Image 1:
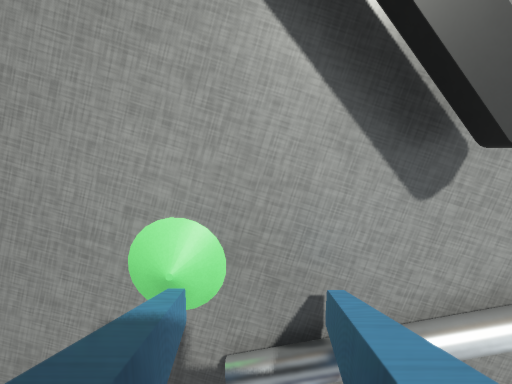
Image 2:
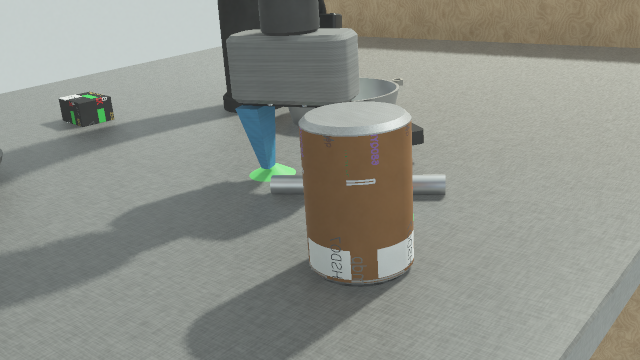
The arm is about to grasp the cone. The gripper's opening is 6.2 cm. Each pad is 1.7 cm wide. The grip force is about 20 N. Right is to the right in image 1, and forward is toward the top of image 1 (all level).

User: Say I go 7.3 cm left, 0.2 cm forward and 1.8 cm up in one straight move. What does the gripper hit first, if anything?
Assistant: Nothing
